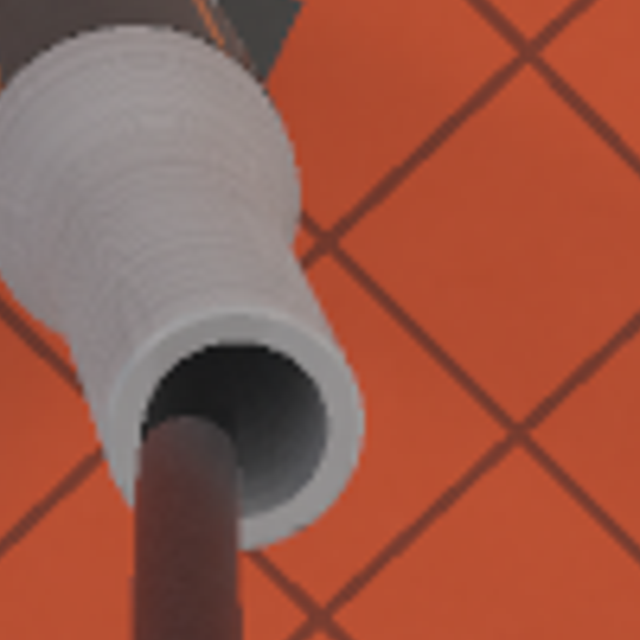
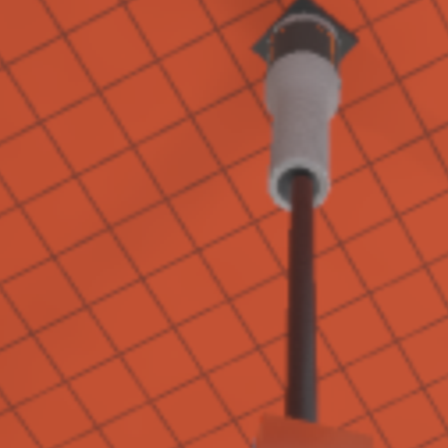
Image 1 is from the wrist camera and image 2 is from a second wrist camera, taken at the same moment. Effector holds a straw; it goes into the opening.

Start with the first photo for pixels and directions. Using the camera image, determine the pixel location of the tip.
[187, 464]
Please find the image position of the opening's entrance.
[235, 430]
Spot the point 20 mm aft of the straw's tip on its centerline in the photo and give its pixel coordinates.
[186, 618]
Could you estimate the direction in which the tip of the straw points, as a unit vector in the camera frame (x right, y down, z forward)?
[-0.15, -0.33, 0.93]
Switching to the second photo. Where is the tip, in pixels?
[301, 186]
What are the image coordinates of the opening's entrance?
[298, 186]
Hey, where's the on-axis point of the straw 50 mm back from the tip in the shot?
[301, 312]
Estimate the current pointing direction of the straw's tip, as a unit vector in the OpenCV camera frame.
[0.00, -0.33, 0.94]
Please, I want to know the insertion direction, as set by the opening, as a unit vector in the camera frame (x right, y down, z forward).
[0.02, -0.43, 0.90]
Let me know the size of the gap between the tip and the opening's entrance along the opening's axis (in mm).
4.7 mm
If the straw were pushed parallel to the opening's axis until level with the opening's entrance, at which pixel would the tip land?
[302, 174]
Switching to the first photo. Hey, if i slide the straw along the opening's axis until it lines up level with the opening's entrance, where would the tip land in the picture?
[175, 433]
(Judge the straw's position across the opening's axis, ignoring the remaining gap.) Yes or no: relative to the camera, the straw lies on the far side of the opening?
No
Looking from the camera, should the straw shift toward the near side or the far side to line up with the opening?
Far side
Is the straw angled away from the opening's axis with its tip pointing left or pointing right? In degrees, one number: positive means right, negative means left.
6.5
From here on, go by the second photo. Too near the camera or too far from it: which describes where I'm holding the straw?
Too near the camera.
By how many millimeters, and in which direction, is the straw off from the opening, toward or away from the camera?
2.7 mm toward the camera
